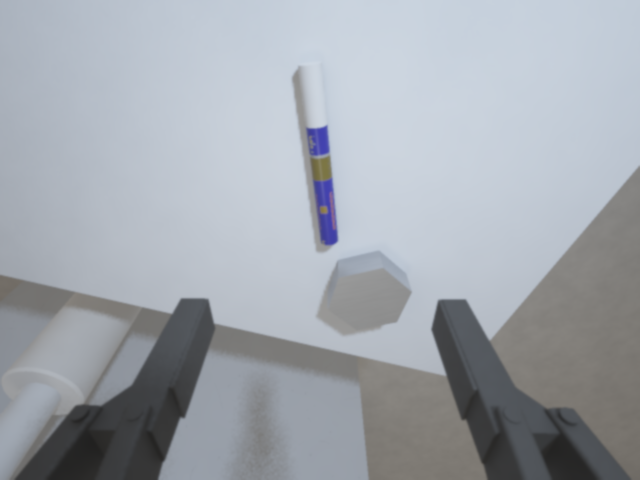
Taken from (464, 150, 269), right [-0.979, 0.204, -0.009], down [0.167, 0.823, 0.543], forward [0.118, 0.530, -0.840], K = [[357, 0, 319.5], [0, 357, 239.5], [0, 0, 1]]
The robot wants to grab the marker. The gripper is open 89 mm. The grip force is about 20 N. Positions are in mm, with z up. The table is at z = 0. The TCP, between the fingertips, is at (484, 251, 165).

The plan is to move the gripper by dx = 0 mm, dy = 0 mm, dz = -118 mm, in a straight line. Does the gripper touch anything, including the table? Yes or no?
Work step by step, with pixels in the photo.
Path of the gripper's tip: (322, 314) to (323, 189)
Height above the table: 165 mm to 47 mm
Nothing is in the way.
Answer: No
